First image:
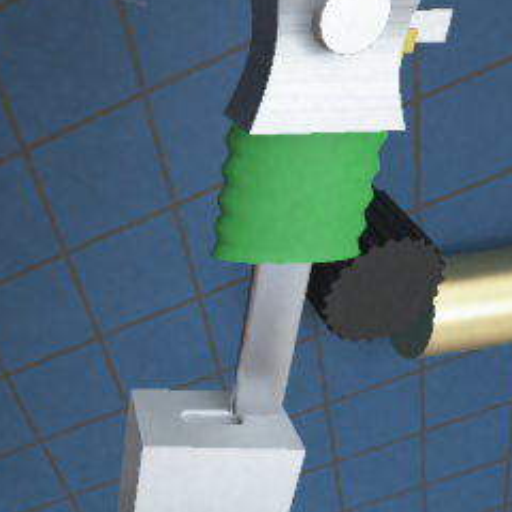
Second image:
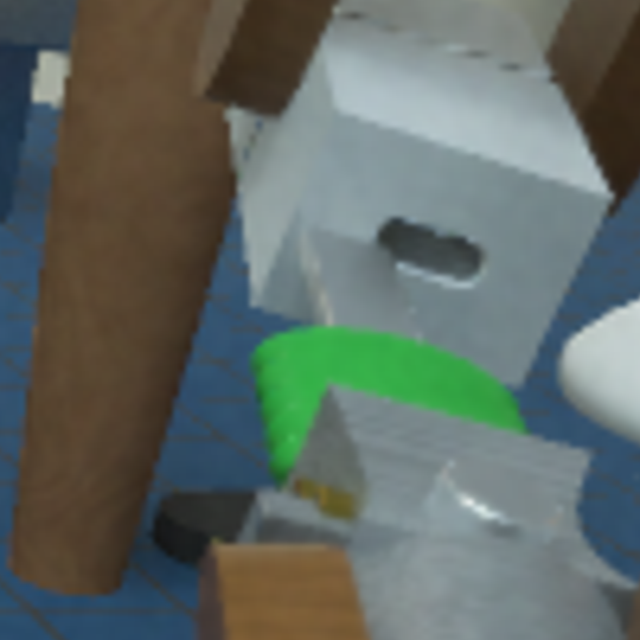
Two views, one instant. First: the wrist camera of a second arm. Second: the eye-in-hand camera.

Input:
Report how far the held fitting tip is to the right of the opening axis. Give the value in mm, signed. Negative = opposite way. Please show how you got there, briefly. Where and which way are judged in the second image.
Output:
Tip at [344, 249], opening at [430, 253]
Gap along the axis ≈ 0.2 mm
Pushed straight in, it lands at [344, 247]
Its miss has a component of 81.6 px to the left
Scale that way ≈ 20.27 px/mm
Offset = 81.6 / 20.27 = 4.0 mm
Answer: -4.0
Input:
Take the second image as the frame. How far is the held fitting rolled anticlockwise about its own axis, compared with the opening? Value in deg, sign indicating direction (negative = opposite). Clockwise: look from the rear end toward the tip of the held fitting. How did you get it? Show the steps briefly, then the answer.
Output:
Across its tip, its midline runs from [299, 236] to [390, 261]
Matched to the opening, that would run from [299, 235] to [389, 262]
So it's rolled about 2° anticlockwise
Answer: 2
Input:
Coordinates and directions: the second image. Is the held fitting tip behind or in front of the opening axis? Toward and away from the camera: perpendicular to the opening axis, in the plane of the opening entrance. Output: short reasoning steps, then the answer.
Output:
The second image: tip at [344, 249], opening at [430, 253]
The first image: tip at [254, 411], opening at [212, 417]
Let g be the gap along the axis, d the offset away from the second image's camera, and s the offset to the right in the second image
s ≈ -4.0 mm
In the second image it looks -1.5 mm out along the axis: 0.43 g + 0.9 d + 0.04 s = -1.5
In the first image it looks 1.2 mm out along the axis: 0.88 g + 0.3 d - 0.37 s = 1.2
Solving: g = 0.2 mm, d = -1.6 mm
Answer: in front
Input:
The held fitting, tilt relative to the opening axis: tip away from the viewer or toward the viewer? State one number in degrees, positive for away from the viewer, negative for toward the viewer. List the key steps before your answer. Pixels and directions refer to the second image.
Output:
If it were straight, the held fitting would be seen about 25° from end-on
It's seen about 26° from end-on
Its rear end leans 26 - 25 = 1° away from the viewer, so its tip points toward the viewer
Answer: -1
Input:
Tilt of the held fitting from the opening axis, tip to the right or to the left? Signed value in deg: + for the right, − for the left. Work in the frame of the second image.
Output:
-1
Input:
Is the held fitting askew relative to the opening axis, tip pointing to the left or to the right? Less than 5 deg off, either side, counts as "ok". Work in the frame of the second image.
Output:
ok
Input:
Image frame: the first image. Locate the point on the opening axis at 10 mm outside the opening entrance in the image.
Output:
[231, 318]
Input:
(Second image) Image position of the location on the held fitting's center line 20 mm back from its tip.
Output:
[400, 441]
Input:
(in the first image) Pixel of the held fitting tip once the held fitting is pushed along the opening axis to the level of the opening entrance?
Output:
[254, 413]
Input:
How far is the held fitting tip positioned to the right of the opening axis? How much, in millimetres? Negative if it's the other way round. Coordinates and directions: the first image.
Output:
3.7
